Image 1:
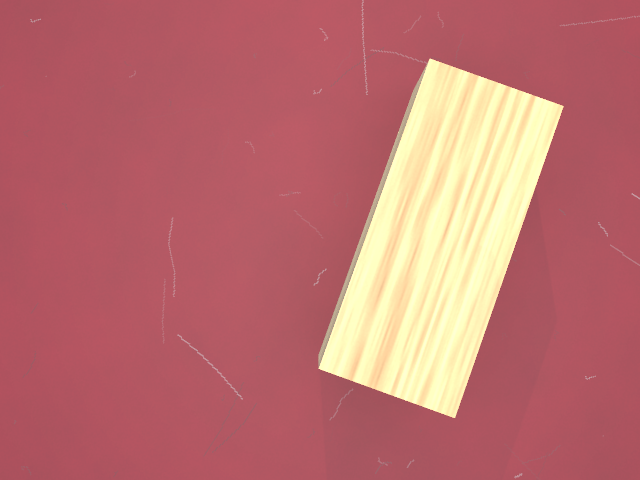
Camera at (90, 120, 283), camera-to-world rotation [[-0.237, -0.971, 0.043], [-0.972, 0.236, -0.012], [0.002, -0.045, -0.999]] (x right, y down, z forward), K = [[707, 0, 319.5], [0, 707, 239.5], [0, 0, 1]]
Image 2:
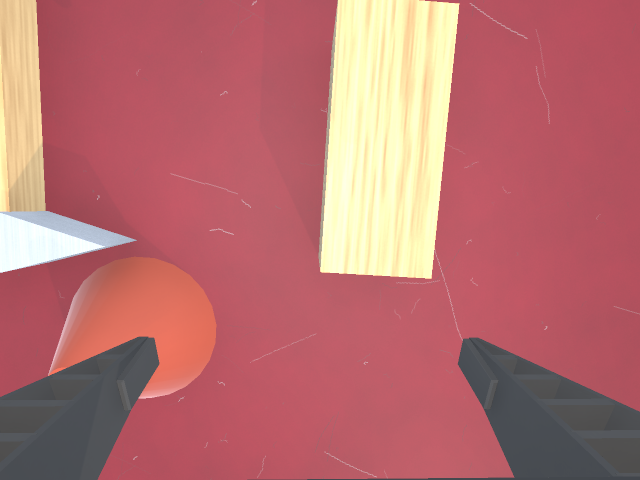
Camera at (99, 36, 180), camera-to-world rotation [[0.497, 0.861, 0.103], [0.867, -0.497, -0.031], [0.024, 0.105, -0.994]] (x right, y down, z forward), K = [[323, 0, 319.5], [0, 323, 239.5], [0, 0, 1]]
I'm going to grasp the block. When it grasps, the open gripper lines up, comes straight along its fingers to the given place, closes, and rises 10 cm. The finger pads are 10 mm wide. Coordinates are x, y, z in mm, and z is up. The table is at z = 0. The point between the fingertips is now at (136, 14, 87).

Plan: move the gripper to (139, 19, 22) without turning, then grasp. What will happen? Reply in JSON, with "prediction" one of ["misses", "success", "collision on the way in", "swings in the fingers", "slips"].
{"prediction": "misses"}
